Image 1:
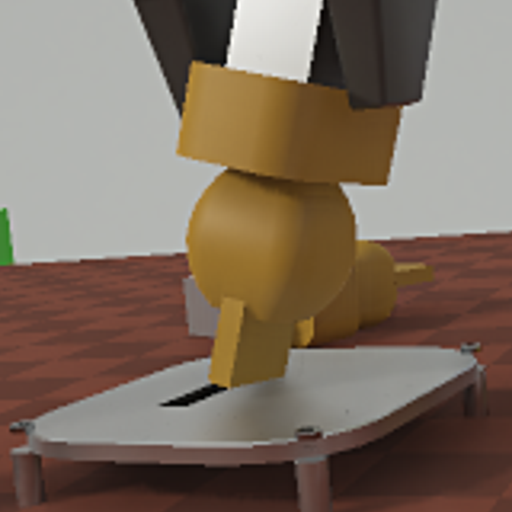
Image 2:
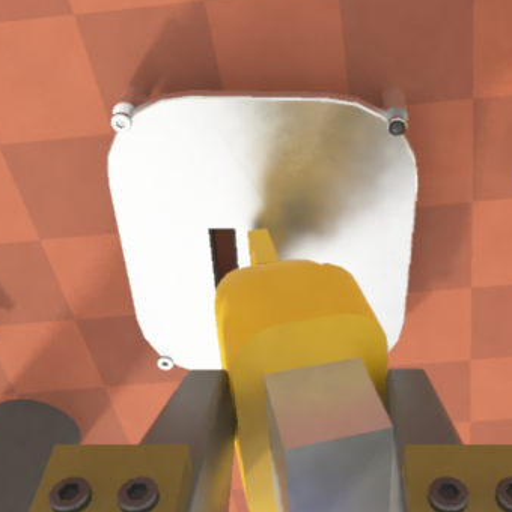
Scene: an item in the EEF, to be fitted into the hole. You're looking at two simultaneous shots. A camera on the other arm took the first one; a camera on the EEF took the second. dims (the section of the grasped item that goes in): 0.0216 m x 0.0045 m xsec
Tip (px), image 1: (247, 379)
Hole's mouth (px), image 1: (205, 392)
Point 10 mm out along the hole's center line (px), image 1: (199, 339)
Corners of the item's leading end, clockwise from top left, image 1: (209, 382), (263, 371), (283, 376), (229, 388)
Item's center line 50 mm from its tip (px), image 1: (297, 110)
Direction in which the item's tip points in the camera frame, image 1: [-0.18, 0.97, 0.15]
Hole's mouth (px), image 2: (225, 268)
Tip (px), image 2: (259, 268)
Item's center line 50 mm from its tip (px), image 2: (308, 410)
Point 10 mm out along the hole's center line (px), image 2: (220, 295)
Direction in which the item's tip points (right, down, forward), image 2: [-0.26, -0.50, 0.82]
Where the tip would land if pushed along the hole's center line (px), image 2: (260, 262)
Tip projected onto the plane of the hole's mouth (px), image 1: (248, 390)

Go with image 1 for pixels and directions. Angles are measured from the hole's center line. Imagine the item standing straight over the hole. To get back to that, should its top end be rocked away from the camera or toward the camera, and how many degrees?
Away from the camera, 3 degrees.

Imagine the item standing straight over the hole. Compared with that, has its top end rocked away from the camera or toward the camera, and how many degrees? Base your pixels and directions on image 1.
Toward the camera, 3 degrees.

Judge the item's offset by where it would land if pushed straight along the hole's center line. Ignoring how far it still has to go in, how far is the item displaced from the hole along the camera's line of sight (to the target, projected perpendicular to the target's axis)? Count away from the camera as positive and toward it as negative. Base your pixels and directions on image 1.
-2.8 mm

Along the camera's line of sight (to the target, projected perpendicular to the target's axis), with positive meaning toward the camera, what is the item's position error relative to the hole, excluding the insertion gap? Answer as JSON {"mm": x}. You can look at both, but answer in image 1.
{"mm": 2.8}

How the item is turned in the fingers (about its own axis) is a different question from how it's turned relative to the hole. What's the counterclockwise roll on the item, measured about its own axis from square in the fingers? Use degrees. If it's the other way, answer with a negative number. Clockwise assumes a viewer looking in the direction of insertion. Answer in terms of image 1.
+1

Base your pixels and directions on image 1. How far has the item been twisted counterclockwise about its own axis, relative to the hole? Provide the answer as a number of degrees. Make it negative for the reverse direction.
+1

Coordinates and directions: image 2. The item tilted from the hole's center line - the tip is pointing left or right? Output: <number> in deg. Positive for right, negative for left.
-14

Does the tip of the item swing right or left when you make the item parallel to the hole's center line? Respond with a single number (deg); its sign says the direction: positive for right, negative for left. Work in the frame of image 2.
+14

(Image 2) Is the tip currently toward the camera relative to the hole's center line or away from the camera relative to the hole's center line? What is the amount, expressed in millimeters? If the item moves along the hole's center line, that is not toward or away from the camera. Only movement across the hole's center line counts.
Toward, 3.4 mm

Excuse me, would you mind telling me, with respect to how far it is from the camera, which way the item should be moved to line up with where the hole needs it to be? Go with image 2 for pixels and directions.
Farther from the camera

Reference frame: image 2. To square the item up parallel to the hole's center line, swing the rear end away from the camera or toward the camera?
Away

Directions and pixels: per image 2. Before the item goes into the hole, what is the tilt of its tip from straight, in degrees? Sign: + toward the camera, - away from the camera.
-9°
